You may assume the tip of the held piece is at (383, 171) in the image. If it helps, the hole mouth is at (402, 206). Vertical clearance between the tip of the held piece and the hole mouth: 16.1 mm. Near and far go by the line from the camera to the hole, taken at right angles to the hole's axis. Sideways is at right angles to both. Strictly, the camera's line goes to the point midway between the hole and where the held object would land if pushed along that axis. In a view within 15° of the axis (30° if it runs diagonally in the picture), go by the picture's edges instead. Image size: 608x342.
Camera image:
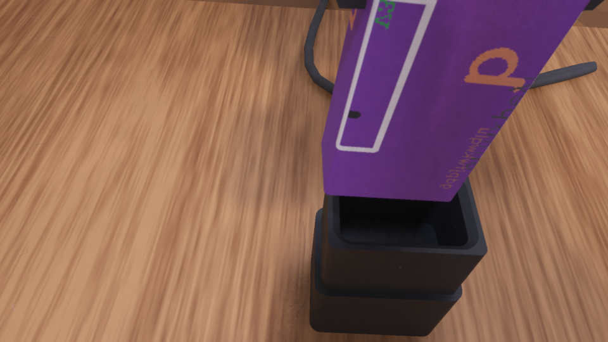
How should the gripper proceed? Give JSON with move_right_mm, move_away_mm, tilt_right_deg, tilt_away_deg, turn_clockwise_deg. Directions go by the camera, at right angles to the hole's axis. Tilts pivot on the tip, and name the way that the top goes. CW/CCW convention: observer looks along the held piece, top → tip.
{"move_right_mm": 7.2, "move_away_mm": 4.1, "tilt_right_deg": -4, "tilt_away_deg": -2, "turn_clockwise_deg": 3}

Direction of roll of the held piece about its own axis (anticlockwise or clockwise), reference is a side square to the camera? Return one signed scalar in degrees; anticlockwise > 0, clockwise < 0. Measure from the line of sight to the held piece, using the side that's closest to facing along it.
25.2
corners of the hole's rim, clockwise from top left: (339, 173), (457, 179), (473, 243), (341, 237)
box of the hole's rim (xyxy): [339, 173, 473, 243]
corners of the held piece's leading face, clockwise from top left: (324, 144), (434, 151), (447, 200), (326, 193)
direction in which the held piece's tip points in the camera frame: [-0.12, 0.61, 0.78]
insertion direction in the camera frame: [-0.04, 0.62, 0.79]
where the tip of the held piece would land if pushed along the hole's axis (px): (372, 209)
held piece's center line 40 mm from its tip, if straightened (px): (429, 19)
